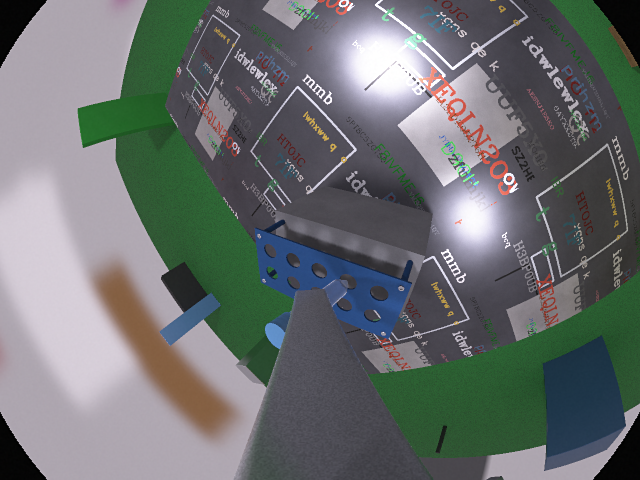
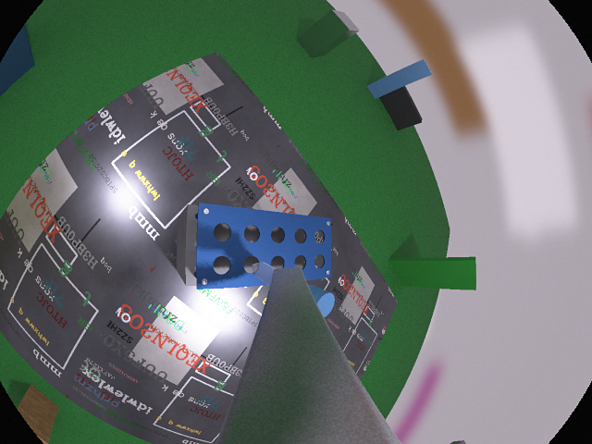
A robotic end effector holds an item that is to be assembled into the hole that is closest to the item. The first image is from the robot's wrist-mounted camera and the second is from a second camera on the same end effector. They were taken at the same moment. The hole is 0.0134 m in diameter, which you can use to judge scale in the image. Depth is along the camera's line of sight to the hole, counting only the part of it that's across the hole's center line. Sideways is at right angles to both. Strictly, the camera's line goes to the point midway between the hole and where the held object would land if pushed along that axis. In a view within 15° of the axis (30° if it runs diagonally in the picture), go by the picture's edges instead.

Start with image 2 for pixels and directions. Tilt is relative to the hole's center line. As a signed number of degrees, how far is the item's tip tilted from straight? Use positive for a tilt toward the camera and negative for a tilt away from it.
+7°
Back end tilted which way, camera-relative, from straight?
Away from the camera.
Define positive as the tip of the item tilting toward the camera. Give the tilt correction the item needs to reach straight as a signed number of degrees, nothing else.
-7
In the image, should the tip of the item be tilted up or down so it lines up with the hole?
down
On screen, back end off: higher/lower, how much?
Lower, 11°
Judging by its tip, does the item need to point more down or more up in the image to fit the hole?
down
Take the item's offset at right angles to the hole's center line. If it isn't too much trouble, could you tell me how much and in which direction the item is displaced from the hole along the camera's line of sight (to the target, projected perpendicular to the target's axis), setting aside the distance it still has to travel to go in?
1 mm away from the camera
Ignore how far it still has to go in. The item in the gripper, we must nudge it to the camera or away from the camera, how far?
To the camera, 1 mm.
